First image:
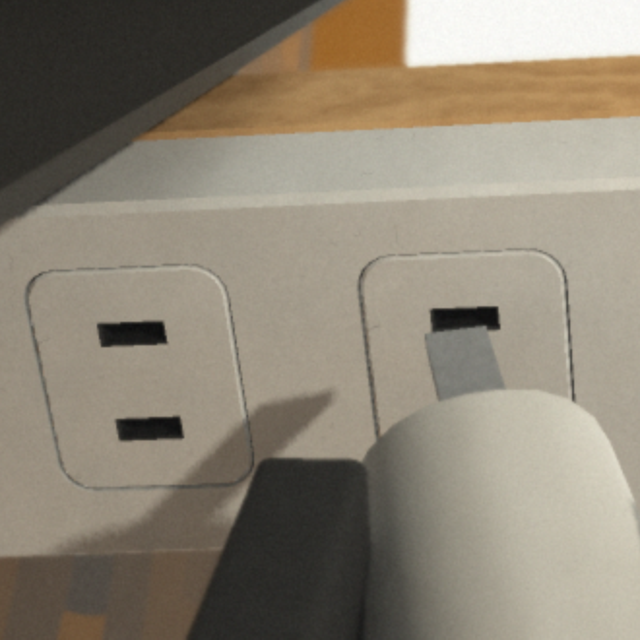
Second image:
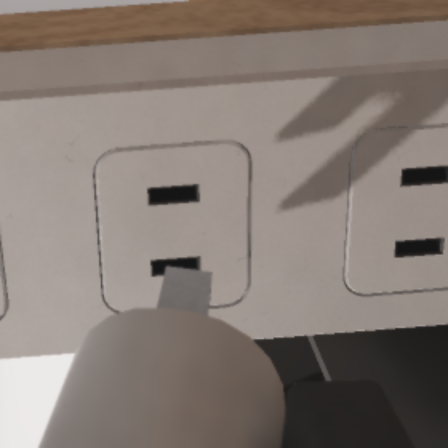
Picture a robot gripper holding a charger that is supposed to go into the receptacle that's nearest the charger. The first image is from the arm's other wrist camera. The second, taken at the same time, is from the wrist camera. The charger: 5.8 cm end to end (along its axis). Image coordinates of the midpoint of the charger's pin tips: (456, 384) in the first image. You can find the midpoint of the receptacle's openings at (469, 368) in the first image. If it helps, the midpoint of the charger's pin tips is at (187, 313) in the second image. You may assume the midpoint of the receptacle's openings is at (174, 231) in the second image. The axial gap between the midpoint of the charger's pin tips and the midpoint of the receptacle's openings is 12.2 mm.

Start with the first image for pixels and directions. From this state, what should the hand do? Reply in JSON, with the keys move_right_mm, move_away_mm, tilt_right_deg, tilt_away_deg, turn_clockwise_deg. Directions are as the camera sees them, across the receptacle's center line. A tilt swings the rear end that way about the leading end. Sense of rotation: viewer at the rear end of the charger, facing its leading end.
{"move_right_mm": 1.1, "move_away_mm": 5.4, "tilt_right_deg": -15, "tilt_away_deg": -2, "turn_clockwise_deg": -4}
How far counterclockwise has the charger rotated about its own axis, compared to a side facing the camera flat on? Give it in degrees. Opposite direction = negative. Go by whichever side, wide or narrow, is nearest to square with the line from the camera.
-11
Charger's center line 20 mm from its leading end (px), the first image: (490, 519)
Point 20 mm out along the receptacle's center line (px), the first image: (450, 476)
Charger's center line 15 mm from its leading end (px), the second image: (175, 386)
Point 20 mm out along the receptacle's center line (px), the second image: (198, 318)
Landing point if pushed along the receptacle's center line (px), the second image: (174, 261)
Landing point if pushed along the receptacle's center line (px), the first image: (467, 326)
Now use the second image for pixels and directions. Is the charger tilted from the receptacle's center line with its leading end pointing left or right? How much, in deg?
13° right
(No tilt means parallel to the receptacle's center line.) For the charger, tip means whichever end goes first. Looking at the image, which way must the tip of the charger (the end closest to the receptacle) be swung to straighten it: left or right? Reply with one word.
left
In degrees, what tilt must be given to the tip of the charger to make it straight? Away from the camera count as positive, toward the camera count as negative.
-8°
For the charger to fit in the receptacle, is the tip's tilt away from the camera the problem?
Yes
